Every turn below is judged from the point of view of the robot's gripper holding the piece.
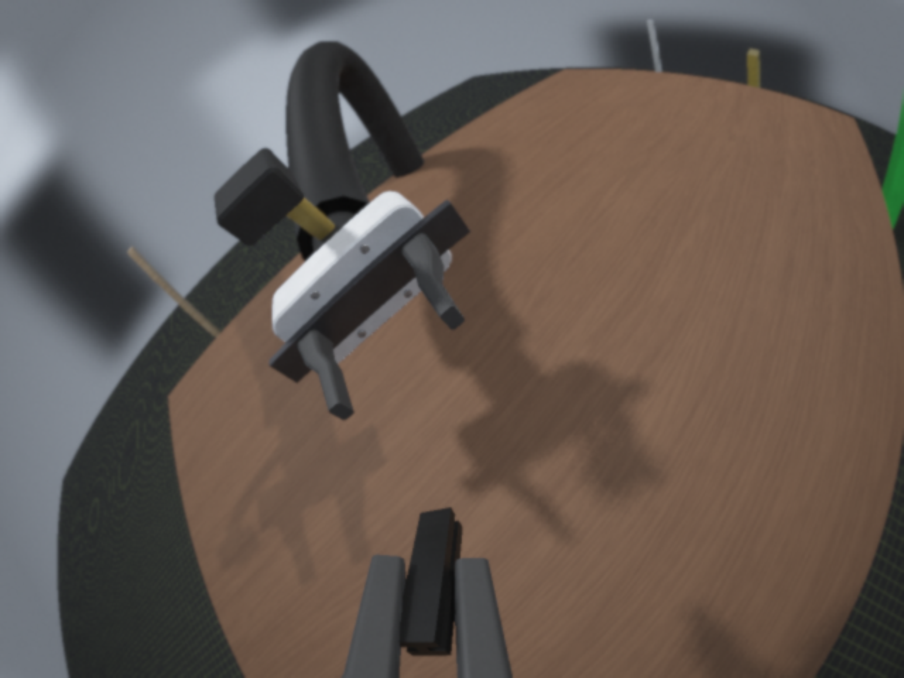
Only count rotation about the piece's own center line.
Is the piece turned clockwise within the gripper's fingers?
No

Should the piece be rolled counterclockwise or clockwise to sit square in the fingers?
Clockwise
